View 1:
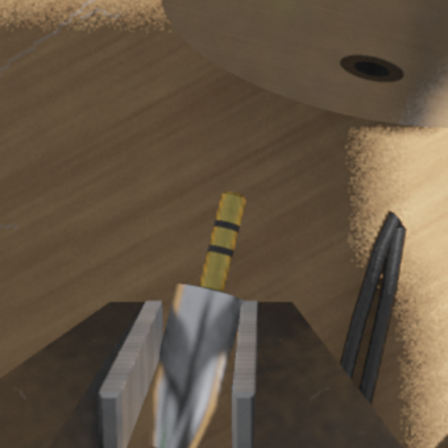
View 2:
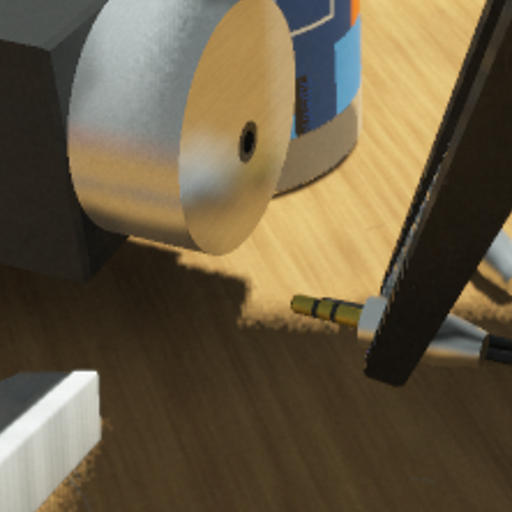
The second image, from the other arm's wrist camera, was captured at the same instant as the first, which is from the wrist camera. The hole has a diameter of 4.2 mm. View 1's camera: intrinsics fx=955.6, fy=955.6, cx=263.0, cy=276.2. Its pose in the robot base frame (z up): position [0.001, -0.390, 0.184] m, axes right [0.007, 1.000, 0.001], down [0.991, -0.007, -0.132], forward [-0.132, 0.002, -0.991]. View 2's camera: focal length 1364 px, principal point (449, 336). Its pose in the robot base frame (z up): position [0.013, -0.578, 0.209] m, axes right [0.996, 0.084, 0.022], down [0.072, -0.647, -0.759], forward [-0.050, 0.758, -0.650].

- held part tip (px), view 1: (234, 194)
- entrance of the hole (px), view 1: (371, 68)
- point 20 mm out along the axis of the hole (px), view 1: (332, 234)
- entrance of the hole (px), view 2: (248, 141)
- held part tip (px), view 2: (293, 302)
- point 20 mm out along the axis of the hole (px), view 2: (353, 164)
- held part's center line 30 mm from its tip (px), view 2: (453, 342)
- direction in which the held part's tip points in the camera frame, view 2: [-0.95, -0.23, 0.22]
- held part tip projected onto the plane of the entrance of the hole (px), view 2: (224, 285)
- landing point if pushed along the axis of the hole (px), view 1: (258, 101)

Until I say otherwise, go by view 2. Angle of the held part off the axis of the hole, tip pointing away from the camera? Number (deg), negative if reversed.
-1

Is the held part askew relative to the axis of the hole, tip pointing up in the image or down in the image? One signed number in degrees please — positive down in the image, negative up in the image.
0

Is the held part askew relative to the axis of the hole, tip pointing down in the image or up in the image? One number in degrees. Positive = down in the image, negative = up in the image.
0

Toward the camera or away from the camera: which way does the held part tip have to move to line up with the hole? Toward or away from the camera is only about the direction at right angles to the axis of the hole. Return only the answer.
toward

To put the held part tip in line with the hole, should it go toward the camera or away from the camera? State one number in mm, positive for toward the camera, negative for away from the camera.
3.3
